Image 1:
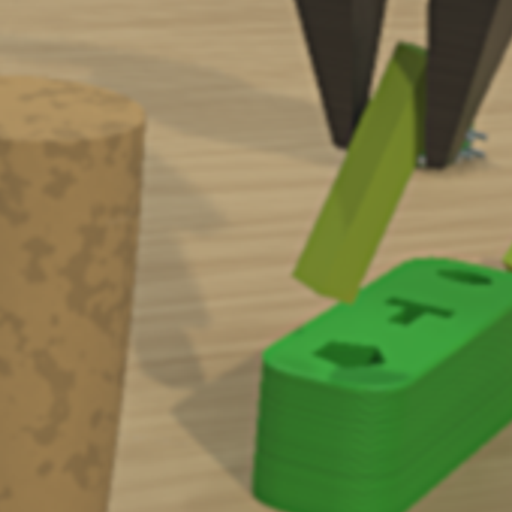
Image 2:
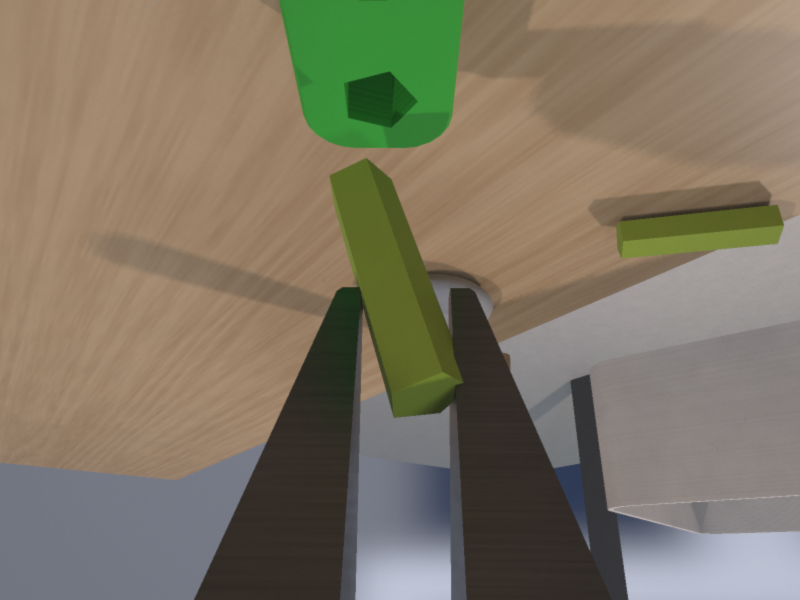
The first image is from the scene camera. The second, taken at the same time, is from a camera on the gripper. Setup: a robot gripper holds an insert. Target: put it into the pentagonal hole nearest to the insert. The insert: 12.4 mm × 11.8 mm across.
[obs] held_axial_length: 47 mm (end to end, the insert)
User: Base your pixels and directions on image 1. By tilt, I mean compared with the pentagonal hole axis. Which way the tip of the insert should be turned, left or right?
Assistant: It should be turned to the right.
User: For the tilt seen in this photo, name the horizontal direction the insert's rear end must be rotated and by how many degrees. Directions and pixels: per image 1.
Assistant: Left, 19°
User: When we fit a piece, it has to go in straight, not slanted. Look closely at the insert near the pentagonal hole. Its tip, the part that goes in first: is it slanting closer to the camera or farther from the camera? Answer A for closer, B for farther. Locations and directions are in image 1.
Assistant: A
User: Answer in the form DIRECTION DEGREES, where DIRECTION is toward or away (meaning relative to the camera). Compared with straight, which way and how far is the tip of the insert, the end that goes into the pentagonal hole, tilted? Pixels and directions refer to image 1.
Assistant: toward 5
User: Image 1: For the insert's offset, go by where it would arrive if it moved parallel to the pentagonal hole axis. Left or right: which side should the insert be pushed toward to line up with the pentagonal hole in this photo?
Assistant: right
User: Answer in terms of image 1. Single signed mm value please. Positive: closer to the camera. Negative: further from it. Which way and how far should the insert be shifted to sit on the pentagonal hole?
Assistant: -5.3
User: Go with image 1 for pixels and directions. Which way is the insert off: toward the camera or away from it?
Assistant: Toward the camera, 5.3 mm.
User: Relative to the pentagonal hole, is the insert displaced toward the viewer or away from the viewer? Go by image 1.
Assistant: Toward the viewer
